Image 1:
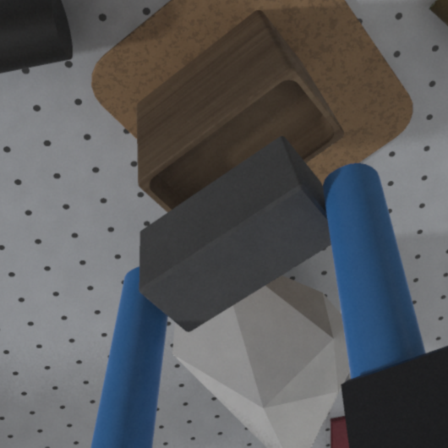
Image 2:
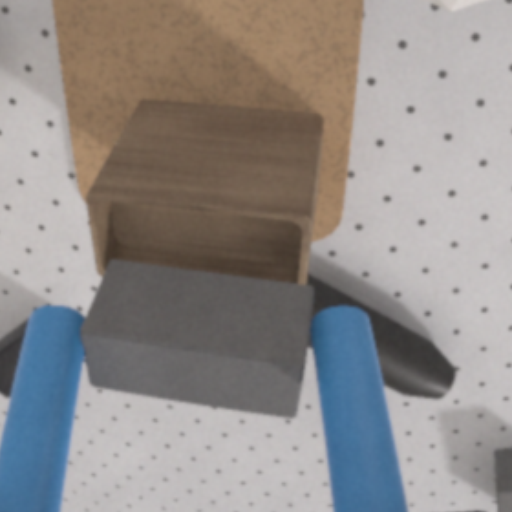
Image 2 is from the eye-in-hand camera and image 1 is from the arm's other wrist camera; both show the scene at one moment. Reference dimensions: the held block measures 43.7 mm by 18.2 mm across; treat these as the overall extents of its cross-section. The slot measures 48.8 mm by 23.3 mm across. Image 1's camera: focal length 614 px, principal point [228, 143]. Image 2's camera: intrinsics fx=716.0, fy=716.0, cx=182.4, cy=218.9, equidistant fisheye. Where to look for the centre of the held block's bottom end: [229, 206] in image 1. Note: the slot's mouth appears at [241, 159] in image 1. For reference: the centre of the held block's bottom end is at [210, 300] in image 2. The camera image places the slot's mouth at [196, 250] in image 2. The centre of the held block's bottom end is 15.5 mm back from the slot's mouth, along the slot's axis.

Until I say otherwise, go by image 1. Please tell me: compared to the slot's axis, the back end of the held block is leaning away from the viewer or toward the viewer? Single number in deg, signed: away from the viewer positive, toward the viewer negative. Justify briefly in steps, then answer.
If it were straight, the held block would be seen about 37° from end-on
It's seen about 37° from end-on
Its back end leans 37 - 37 = 0°
Final answer: 0

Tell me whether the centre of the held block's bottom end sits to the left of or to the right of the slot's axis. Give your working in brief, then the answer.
Leading end at [229, 206], slot at [241, 159]
Gap along the axis ≈ 15.5 mm
Pushed straight in, it lands at [221, 172]
Its miss has a component of 22.4 px to the left
Scale that way ≈ 3.71 px/mm
Offset = 22.4 / 3.71 = 6.0 mm
Final answer: left

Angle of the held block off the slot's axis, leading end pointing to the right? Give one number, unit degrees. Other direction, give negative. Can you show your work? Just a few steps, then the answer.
Leading end at [229, 206]
20 mm back along its center line: [240, 259]
If it were straight, that would be at [242, 260]
The difference has a component of 1.7 px to the left
At about 4.53 px/mm, that's 1.7 / 4.53 = 0.4 mm
Its back end leans asin(0.4 / 20) = 1° that way, so its leading end points to the right
Final answer: 1

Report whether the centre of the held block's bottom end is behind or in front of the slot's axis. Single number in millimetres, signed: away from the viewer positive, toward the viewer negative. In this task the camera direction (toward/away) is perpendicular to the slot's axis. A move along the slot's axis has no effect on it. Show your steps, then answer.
Image 1: leading end at [229, 206], slot at [241, 159]
Image 2: leading end at [210, 300], slot at [196, 250]
Let g be the gap along the axis, d the offset away from image 1's camera, and s the offset to the right in image 1
s ≈ -6.0 mm
In image 1 it looks 10.4 mm out along the axis: 0.55 g + 0.83 d + 0.03 s = 10.4
In image 2 it looks 9.4 mm out along the axis: 0.67 g - 0.73 d - 0.12 s = 9.4
Solving: g = 15.6 mm, d = 2.4 mm
Final answer: 2.4

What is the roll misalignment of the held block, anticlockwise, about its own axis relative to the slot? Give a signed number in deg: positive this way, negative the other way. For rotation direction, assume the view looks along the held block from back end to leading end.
-1

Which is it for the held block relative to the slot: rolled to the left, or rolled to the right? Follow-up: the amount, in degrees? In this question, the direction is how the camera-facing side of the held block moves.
right, 1°

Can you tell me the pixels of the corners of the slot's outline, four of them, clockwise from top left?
[143, 184], [291, 74], [339, 134], [198, 233]

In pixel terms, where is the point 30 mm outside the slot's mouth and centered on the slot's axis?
[262, 229]

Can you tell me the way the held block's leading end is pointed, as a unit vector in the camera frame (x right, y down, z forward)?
[-0.12, -0.50, 0.86]

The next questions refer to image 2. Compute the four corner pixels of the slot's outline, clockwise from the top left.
[91, 199], [303, 222], [296, 298], [102, 273]

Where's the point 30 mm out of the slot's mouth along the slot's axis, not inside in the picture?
[165, 344]

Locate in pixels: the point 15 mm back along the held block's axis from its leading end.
[196, 352]

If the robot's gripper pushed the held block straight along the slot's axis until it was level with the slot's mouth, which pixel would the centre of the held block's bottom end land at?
[223, 254]
